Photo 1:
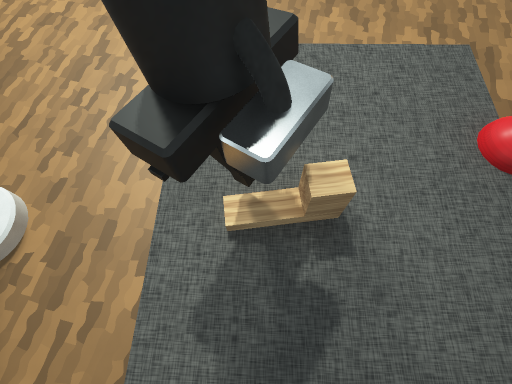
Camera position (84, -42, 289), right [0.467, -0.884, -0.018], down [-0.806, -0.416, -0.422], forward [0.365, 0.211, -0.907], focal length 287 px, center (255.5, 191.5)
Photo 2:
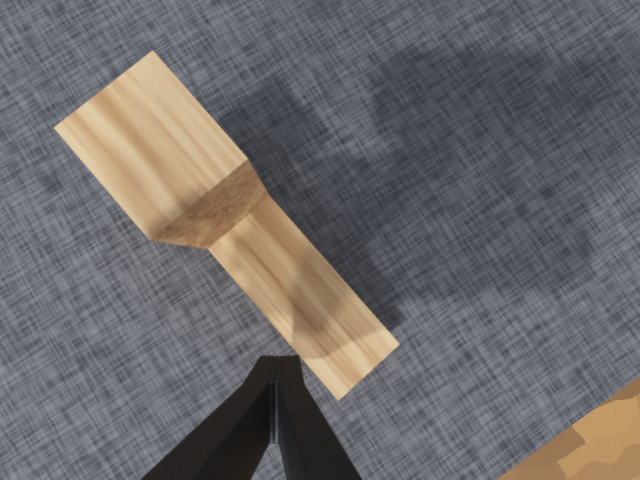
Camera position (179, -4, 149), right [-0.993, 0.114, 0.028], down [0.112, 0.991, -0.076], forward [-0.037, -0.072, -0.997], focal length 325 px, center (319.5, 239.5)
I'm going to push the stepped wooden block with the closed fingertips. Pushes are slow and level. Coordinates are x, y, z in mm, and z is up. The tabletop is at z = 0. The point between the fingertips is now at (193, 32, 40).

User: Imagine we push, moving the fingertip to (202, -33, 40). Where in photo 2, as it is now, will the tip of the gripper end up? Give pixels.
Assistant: (233, 189)

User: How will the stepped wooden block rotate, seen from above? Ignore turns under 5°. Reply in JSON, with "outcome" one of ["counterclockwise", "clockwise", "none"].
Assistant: {"outcome": "none"}

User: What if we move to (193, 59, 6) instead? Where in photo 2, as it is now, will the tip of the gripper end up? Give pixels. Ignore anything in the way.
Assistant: (294, 417)

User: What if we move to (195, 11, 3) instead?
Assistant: (278, 302)

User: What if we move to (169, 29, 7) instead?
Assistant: (341, 338)
